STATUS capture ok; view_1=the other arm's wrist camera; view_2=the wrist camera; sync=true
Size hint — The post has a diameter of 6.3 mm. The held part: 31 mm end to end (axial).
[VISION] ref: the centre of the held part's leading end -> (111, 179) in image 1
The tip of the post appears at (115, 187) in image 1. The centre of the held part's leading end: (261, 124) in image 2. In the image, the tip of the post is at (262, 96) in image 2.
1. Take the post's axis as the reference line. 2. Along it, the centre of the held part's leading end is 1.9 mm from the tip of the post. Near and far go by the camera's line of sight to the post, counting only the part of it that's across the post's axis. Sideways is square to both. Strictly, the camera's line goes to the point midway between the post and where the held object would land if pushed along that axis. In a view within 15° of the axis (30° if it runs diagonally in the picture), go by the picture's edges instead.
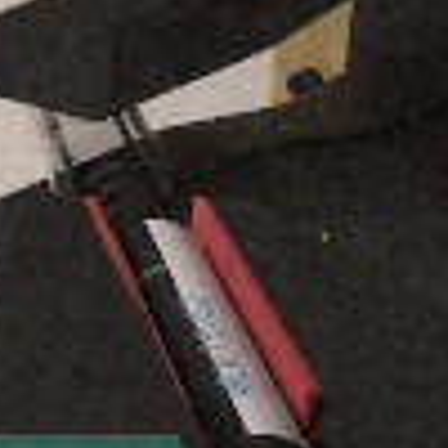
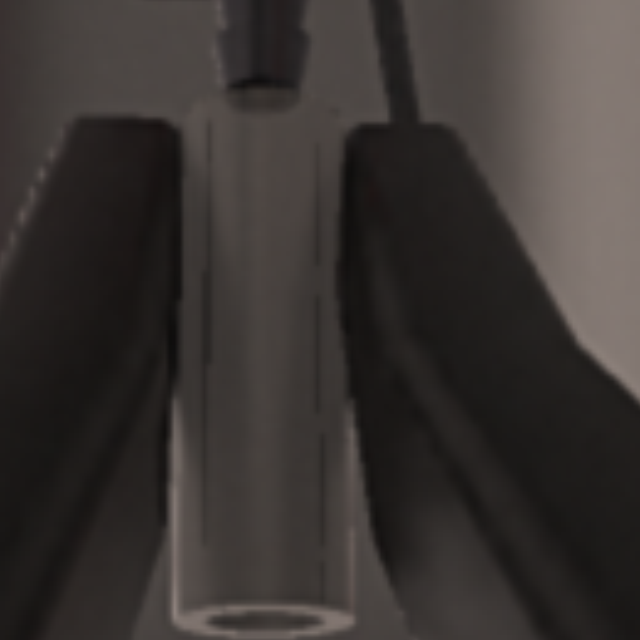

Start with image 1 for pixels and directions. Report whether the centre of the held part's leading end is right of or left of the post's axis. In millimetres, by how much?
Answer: 0 mm

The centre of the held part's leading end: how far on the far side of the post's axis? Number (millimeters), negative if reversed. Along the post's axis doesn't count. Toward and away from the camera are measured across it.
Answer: 0
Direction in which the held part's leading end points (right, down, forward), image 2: [-0.02, -0.91, 0.41]
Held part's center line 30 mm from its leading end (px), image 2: (264, 606)

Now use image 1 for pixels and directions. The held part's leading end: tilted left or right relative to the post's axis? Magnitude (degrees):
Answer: 0°
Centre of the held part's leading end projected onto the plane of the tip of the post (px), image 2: (262, 96)
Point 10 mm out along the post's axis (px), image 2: (261, 242)
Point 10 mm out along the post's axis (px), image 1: (96, 148)
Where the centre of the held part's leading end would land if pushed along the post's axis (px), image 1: (114, 187)
